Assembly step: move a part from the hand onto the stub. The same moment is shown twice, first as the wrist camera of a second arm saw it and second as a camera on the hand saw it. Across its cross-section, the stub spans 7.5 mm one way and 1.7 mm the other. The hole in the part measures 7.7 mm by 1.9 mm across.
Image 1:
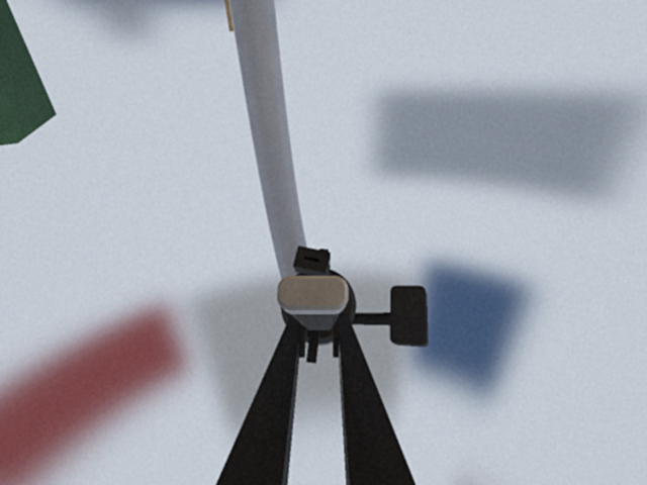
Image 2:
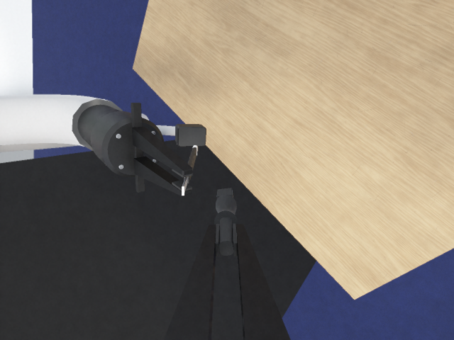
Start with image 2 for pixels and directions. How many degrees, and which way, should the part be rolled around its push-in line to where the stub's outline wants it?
12.3° clockwise.
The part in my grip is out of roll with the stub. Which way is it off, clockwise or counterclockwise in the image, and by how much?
Counterclockwise, by 12.3°.
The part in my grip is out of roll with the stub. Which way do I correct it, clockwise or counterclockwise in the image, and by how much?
Clockwise, by 12.3°.
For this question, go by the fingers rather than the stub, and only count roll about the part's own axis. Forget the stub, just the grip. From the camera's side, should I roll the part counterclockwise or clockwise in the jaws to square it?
clockwise
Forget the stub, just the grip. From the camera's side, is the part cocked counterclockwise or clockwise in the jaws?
counterclockwise
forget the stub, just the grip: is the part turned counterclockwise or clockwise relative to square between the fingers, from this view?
counterclockwise
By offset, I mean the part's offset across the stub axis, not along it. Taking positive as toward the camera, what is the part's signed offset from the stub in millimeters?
-3 mm
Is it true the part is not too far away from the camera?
No
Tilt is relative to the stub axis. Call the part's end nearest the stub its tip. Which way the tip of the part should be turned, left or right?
It should be turned to the left.
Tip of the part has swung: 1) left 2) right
2
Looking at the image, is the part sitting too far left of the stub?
No
